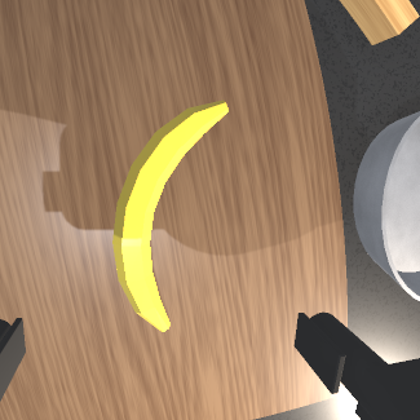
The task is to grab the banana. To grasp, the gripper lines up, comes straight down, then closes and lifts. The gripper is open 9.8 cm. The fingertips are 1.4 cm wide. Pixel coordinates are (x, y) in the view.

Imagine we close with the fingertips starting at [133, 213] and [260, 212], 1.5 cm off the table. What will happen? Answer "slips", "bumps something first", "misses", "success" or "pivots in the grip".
bumps something first
